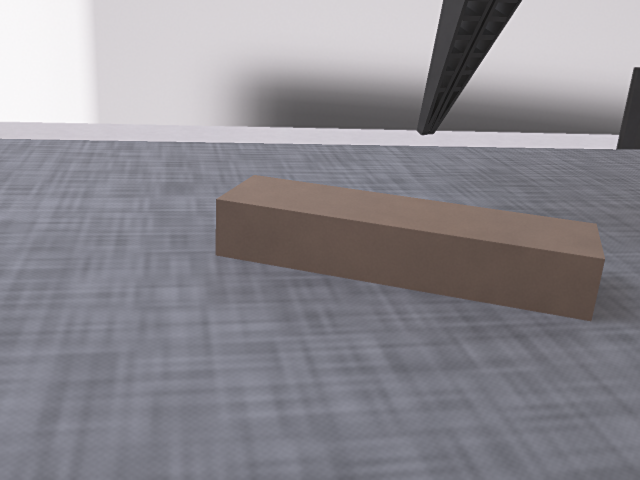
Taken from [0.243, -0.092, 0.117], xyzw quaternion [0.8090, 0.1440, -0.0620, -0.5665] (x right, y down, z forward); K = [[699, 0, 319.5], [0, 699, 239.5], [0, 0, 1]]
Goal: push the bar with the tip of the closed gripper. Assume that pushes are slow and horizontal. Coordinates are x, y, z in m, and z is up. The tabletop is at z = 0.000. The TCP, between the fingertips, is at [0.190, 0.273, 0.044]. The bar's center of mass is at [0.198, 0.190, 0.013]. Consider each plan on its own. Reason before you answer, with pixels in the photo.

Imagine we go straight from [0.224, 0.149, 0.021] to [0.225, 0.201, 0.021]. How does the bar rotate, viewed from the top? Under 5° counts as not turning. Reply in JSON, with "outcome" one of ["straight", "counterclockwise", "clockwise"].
Center of mass: [403, 239]
Path: [455, 265] to [472, 224]
Looking along the push, its line passes 0.027 m right of the center of mass.
Pushing on the right turns it counterclockwise.
Answer: {"outcome": "counterclockwise"}

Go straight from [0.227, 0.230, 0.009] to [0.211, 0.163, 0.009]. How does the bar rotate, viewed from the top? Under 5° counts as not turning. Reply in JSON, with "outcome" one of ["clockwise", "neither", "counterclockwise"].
Center of mass: [403, 239]
Path: [480, 231] to [422, 277]
Looking along the push, its line passes 0.020 m left of the center of mass.
Pushing on the left turns it clockwise.
Answer: {"outcome": "clockwise"}

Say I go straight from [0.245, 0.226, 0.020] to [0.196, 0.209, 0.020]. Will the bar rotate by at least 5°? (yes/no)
Center of mass: [403, 239]
Path: [522, 217] to [410, 211]
Looking along the push, its line passes 0.018 m right of the center of mass.
The fingertip meets that side 72° from head-on, so it slides along it, and the force ends up near the center of mass.
Answer: no
